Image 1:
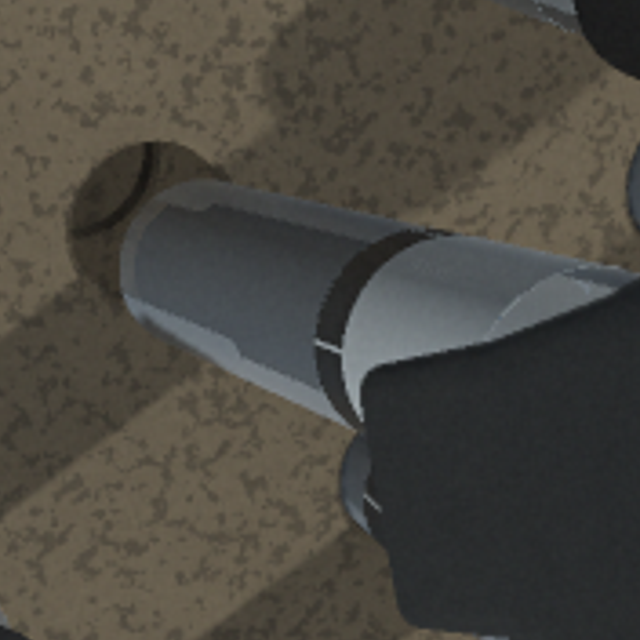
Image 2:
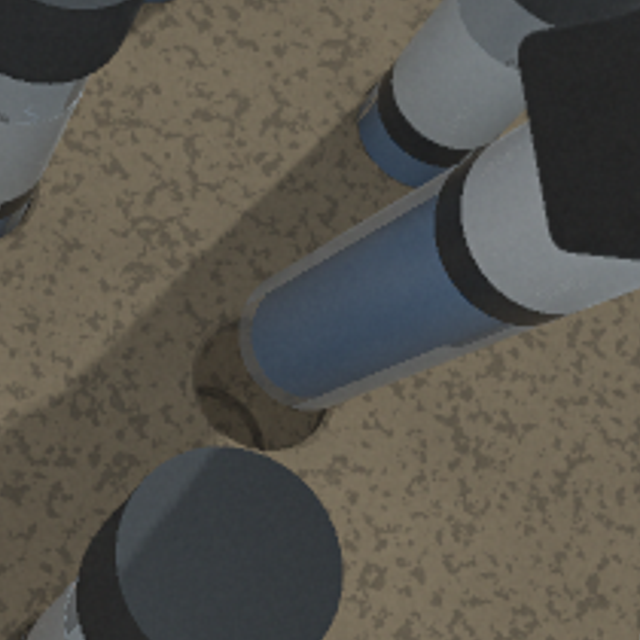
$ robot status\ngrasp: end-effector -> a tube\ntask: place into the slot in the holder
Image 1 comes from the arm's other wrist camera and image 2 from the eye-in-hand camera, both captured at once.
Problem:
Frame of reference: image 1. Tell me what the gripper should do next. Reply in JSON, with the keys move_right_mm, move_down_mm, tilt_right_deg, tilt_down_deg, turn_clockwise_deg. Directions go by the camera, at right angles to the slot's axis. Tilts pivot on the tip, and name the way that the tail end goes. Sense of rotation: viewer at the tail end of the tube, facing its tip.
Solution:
{"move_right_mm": 0.0, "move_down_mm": -0.1, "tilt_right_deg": 0, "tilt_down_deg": 10, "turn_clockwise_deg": 0}
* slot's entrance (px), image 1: (152, 224)
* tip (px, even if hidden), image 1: (196, 263)
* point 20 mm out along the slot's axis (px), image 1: (220, 282)
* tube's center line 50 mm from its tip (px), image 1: (420, 339)
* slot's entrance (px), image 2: (264, 381)
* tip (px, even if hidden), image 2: (302, 340)
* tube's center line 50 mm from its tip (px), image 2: (520, 234)
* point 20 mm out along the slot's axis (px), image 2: (322, 320)
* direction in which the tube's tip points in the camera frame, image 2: [-0.30, 0.25, 0.92]
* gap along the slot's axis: 13.5 mm
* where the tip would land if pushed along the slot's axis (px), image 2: (264, 380)
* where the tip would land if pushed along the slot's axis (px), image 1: (152, 225)
